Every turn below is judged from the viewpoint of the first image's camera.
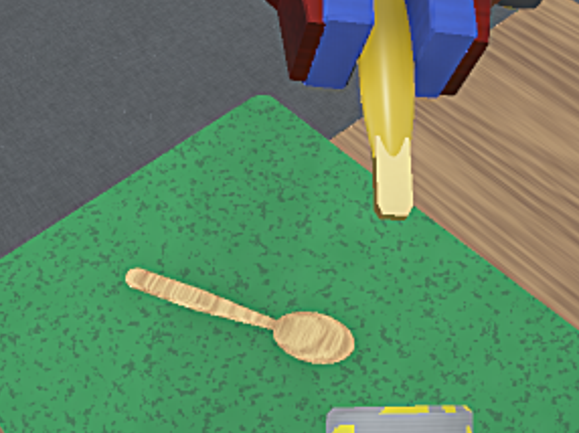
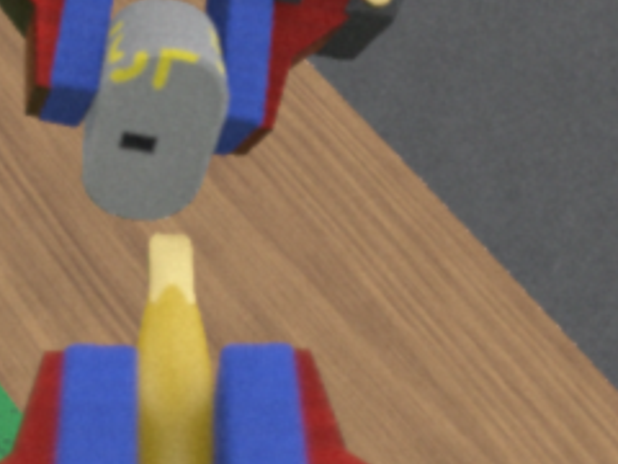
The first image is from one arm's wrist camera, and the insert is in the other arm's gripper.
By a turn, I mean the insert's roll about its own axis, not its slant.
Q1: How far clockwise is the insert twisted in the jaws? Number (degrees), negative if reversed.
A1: -3
